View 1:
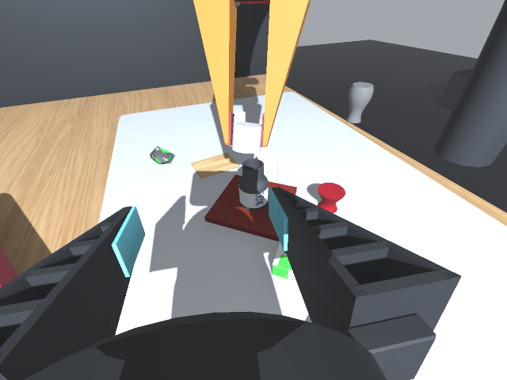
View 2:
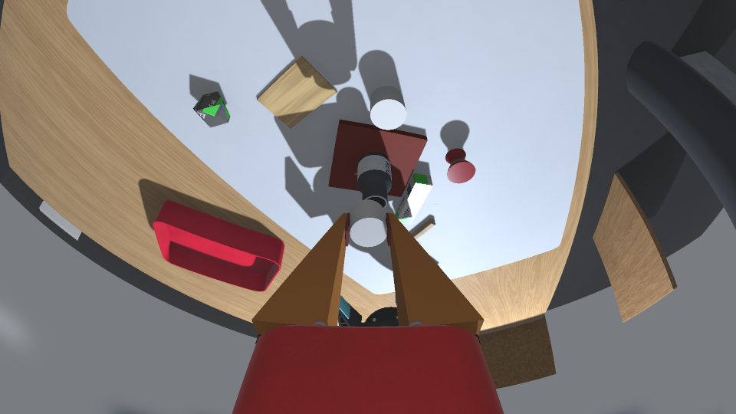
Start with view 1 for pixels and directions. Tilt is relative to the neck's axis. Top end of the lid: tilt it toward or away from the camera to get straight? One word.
toward
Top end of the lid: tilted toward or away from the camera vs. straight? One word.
away
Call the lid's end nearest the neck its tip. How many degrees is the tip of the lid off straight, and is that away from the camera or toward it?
17°, toward the camera
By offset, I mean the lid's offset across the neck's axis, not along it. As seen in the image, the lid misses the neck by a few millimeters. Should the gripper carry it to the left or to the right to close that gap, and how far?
To the right, 6 mm
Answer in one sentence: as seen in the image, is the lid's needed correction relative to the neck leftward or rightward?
Its needed correction is rightward.
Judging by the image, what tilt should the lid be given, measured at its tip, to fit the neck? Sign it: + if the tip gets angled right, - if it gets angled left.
7°
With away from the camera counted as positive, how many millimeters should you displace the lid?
-4 mm
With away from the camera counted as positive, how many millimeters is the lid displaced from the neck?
4 mm
